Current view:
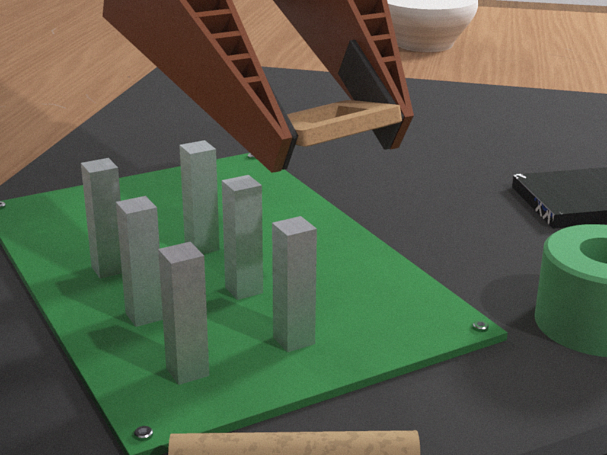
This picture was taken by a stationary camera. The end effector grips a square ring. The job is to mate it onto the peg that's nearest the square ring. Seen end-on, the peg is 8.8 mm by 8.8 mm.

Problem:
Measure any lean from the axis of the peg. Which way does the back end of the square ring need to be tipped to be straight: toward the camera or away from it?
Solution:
The back end needs to be tipped toward the camera.

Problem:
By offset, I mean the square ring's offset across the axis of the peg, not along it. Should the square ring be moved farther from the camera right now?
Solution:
No

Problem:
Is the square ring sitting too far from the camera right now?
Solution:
Yes

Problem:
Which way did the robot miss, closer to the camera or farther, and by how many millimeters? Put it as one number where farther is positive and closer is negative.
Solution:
+4.8 mm

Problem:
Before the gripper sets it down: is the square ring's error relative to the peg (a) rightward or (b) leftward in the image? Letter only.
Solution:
a

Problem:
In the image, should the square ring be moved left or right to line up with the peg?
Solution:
Left

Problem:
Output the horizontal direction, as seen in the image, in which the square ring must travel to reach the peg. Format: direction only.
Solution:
left

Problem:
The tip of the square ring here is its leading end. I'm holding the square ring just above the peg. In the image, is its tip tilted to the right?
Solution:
Yes

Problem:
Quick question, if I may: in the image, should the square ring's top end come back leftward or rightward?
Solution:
It should come back 10° rightward.
